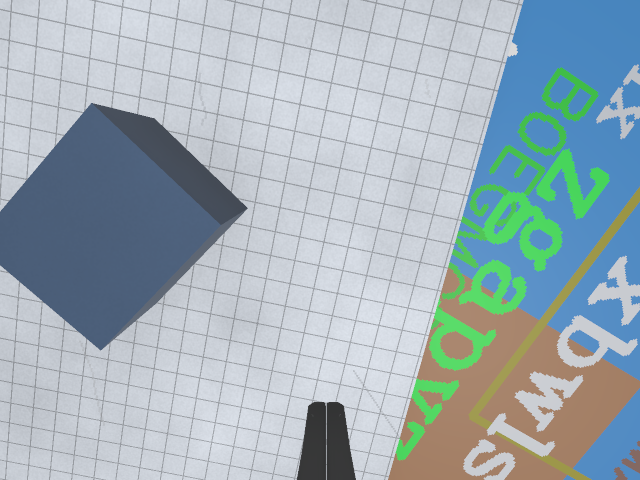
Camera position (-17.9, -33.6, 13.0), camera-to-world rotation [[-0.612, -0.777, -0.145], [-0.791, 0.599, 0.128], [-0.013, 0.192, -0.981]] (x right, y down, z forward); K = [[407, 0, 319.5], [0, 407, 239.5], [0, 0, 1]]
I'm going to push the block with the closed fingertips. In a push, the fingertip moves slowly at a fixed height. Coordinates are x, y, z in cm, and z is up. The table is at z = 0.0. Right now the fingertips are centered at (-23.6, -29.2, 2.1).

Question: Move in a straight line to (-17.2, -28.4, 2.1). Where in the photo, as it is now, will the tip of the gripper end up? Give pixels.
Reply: (160, 259)

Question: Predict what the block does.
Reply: It slides along with almost no turn.
